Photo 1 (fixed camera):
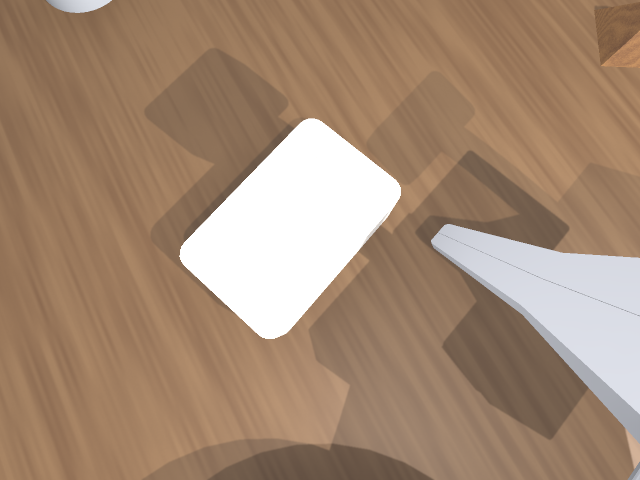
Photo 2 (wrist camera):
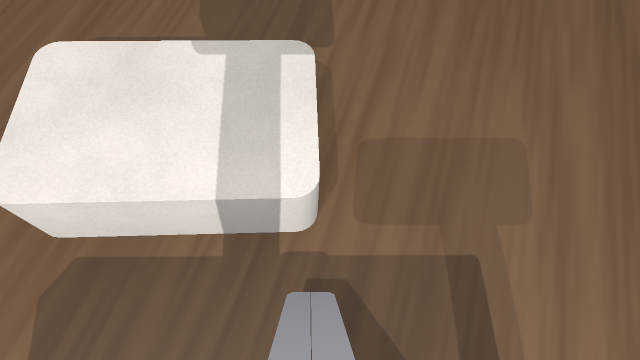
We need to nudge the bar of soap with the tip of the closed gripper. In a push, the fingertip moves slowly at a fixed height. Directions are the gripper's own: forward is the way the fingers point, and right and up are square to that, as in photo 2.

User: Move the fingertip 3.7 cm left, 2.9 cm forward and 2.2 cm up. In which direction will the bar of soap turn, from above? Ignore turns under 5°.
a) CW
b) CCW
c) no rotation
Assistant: c

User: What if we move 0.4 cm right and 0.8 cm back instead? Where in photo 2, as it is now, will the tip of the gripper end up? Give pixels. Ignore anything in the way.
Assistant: [326, 319]

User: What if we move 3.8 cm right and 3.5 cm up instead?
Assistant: [469, 181]

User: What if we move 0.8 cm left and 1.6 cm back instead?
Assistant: [276, 344]
